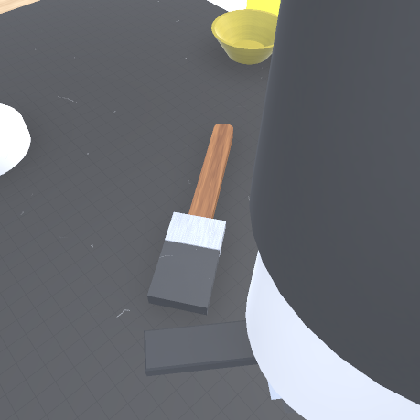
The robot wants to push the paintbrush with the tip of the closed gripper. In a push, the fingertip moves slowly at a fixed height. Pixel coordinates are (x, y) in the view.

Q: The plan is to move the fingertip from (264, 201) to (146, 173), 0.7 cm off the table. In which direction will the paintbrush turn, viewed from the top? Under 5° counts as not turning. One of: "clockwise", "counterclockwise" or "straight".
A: counterclockwise
